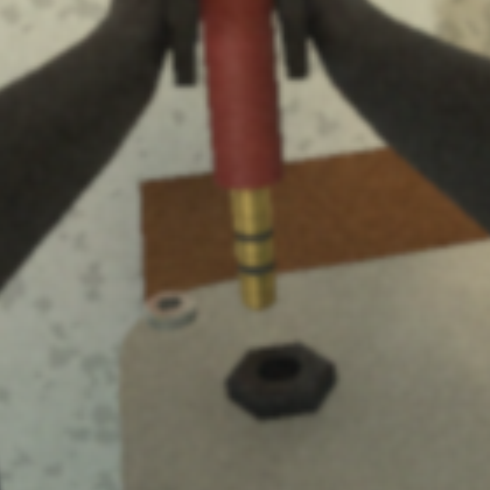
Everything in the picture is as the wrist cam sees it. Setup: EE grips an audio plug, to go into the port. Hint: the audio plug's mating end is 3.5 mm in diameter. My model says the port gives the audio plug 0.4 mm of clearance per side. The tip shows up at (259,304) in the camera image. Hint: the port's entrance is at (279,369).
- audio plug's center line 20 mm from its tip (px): (244,116)
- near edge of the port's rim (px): (281,382)
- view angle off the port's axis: 55°
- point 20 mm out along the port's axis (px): (254,181)
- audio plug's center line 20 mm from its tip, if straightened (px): (235,121)
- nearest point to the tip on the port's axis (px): (276,350)
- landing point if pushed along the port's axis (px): (262,322)
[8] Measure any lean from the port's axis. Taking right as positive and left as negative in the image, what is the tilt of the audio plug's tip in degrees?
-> -3°
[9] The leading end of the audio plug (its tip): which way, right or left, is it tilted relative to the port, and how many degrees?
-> Left, 3°
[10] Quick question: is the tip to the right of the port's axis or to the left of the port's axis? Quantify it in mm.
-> 1.0 mm left
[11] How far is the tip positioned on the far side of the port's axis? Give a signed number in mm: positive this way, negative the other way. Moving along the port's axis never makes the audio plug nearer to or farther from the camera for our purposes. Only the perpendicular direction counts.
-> 8.4
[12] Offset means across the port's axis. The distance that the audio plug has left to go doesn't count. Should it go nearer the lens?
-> Yes
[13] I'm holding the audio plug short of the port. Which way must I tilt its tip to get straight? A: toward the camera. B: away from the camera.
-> B
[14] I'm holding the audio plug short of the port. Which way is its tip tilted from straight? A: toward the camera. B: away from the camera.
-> A
